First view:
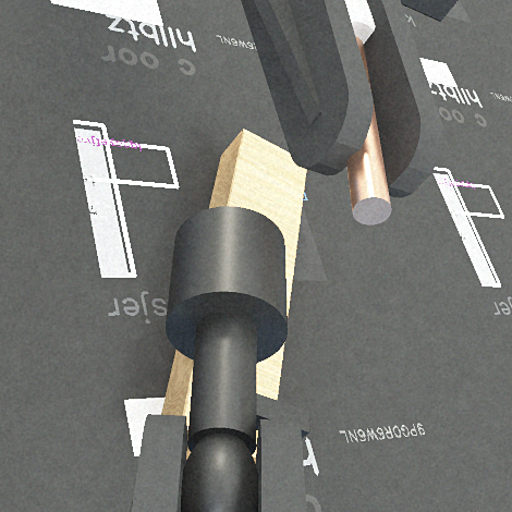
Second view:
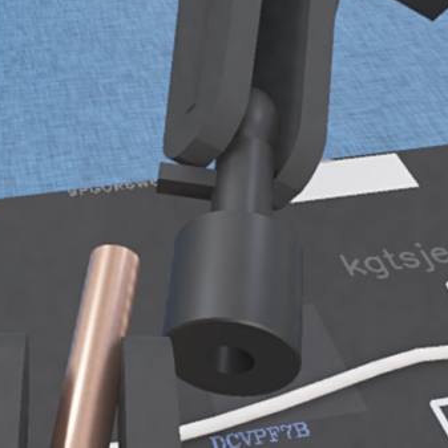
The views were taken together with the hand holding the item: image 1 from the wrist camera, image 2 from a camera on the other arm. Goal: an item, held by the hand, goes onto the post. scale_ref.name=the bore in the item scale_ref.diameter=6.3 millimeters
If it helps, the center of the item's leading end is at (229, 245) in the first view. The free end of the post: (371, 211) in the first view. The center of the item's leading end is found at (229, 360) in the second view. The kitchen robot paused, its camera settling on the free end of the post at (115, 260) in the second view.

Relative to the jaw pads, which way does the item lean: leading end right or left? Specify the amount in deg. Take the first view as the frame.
0°
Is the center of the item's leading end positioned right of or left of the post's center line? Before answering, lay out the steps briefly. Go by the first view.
Leading end at (229, 245), post at (371, 211)
Gap along the axis ≈ 0.2 mm
Pushed straight on, it lands at (229, 244)
Its miss has a component of 143.5 px left
Scale that way ≈ 6.42 px/mm
Offset = 143.5 / 6.42 = 22.4 mm
=> left
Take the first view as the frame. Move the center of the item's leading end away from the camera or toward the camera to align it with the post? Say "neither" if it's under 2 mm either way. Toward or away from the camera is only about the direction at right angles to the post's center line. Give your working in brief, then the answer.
The first view: leading end at (229, 245), post at (371, 211)
The second view: leading end at (229, 360), post at (115, 260)
Let g be the gap along the axis, d the offset away from the first view's camera, and s the offset to the right in the first view
s ≈ -22.3 mm
In the first view it looks 2.2 mm out along the axis: 0.69 g + 0.71 d + 0.09 s = 2.2
In the second view it looks -9.4 mm out along the axis: 0.81 g - 0.51 d + 0.29 s = -9.4
Solving: g = 0.1 mm, d = 5.9 mm
=> toward
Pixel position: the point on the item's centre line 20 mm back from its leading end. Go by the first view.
(225, 346)
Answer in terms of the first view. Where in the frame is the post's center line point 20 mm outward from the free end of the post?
(386, 313)
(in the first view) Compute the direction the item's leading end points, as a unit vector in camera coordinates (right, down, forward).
[0.05, -0.70, 0.72]
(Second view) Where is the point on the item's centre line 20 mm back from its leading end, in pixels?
(238, 237)
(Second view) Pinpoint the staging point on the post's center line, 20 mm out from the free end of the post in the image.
(138, 138)
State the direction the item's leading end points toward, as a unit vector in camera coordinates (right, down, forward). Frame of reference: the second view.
[-0.18, 0.68, -0.71]
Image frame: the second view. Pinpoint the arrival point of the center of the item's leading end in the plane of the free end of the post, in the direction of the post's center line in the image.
(229, 361)
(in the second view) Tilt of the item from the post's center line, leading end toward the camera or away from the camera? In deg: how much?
0°
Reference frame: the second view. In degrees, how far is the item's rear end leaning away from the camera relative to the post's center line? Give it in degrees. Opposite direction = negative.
0
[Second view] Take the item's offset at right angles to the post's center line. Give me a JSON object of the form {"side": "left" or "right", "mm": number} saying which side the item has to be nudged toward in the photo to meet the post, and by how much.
{"side": "left", "mm": 15.1}
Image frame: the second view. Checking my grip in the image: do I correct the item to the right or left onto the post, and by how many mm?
Left, 15.1 mm
